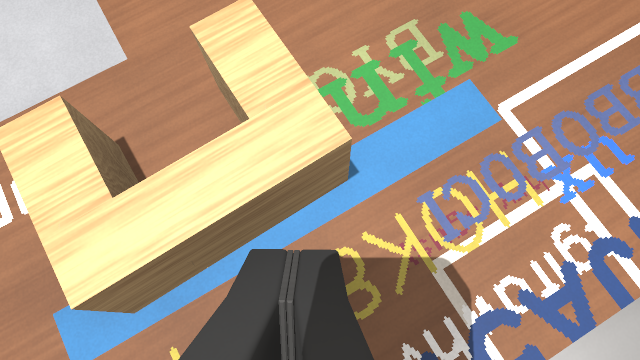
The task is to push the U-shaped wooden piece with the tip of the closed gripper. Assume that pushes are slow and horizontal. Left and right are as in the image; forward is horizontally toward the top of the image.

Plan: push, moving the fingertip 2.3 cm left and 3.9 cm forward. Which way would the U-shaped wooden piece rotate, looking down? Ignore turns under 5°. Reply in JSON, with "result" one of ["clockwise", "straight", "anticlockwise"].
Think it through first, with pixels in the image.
The push goes from (294, 283) to (219, 148).
In the image, it goes mostly up.
The center of mass is at (197, 170). Projected to the push's height, it's at (205, 180).
The push's line passes right of the center of mass.
Pushing up, right of the center of mass, turns it counterclockwise.
Answer: {"result": "anticlockwise"}

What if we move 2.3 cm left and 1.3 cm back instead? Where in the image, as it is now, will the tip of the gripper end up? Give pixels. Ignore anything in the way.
(204, 333)
